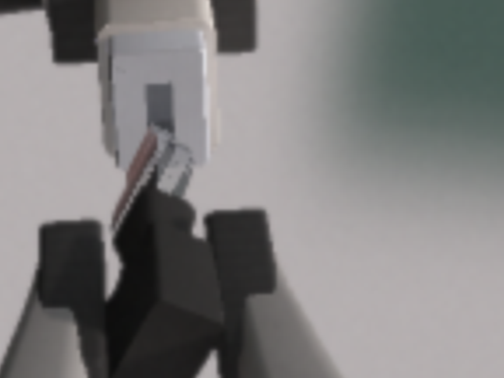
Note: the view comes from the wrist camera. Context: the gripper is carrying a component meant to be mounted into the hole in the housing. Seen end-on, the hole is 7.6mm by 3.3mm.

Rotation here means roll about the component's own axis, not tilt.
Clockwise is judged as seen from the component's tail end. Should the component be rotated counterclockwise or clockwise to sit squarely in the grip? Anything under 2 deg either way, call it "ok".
counterclockwise

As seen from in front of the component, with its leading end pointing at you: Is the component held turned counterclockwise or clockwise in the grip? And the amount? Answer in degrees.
29.0 deg counterclockwise

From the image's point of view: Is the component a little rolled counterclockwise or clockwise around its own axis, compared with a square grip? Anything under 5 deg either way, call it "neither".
clockwise

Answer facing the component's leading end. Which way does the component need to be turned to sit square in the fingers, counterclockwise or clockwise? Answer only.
clockwise
